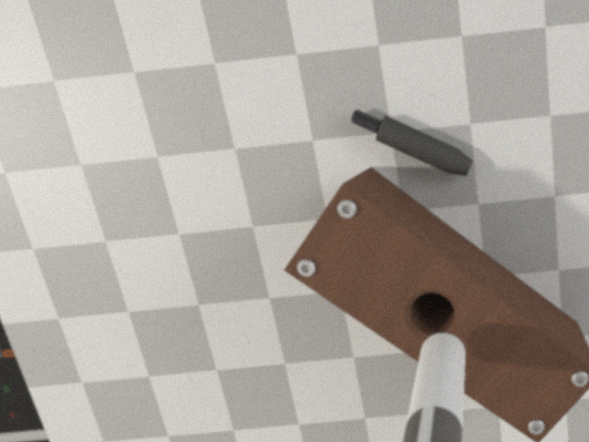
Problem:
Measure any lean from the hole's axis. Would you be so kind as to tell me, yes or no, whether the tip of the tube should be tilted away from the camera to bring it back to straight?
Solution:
Yes

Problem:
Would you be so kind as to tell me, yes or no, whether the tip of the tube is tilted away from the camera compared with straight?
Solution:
No

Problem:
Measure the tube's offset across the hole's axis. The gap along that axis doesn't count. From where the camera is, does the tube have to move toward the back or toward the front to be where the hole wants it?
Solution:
front

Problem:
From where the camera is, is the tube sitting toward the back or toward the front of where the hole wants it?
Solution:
back

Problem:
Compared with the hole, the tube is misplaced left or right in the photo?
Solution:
Right

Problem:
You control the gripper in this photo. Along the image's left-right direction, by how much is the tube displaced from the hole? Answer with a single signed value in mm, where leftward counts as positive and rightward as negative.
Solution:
-5.6 mm

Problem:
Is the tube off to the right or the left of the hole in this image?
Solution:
The right
